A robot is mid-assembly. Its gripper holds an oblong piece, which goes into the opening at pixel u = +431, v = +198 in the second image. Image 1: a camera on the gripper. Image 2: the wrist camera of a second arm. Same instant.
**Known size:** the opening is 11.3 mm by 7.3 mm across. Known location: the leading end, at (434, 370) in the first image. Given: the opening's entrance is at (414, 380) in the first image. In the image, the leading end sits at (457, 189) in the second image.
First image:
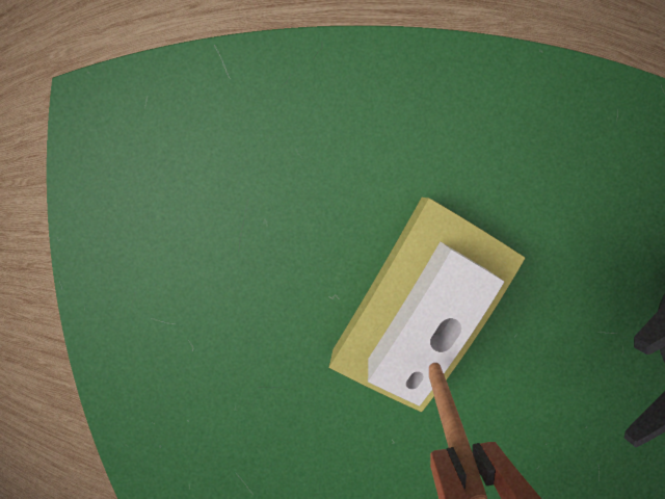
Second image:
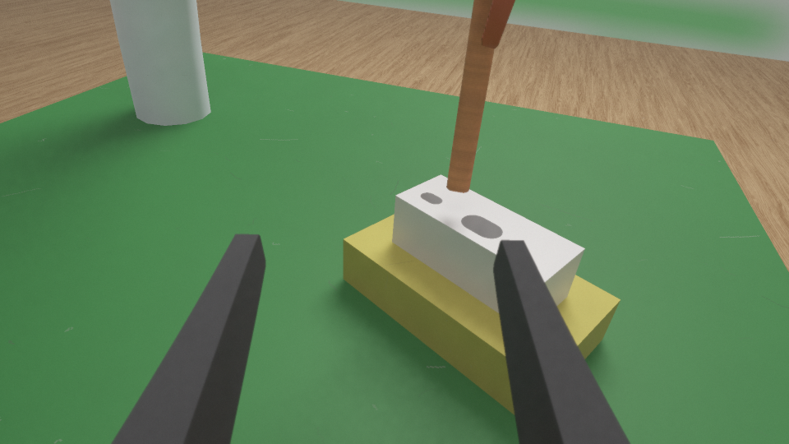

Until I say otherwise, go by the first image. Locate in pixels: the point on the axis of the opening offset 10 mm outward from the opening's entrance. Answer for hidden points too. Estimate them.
(416, 390)
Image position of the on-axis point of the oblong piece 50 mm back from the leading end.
(455, 435)
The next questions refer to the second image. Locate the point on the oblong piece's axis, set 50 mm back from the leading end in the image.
(476, 74)
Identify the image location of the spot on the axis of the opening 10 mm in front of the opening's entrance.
(433, 179)
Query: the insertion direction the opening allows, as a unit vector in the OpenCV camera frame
[-0.07, 0.82, 0.57]
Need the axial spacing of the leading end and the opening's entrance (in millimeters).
12 mm
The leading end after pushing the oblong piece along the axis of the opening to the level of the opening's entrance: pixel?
(453, 211)
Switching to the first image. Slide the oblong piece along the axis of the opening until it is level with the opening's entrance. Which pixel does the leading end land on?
(430, 359)
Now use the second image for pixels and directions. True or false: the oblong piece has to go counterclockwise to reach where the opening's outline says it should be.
False.
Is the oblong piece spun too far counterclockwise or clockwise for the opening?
Counterclockwise
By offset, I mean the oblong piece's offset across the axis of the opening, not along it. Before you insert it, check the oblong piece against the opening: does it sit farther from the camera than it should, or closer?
Closer
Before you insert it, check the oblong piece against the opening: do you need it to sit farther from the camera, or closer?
Farther
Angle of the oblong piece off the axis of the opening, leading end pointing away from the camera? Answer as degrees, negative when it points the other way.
0
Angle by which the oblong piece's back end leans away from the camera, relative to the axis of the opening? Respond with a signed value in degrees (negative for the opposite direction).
0
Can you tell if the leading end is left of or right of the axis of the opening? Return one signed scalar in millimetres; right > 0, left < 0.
11
